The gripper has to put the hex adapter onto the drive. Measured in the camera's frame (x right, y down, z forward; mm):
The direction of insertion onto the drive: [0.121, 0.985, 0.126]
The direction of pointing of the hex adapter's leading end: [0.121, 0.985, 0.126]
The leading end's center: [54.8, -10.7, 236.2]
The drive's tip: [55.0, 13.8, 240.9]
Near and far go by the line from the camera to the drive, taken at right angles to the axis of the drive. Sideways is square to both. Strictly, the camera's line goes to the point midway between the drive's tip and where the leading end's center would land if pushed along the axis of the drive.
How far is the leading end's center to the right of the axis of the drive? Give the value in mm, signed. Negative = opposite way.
3.1
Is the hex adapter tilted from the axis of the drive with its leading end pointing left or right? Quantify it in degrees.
0 deg
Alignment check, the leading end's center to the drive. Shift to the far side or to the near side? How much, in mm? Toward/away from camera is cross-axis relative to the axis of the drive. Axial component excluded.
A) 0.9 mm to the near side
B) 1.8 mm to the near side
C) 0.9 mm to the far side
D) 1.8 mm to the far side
C
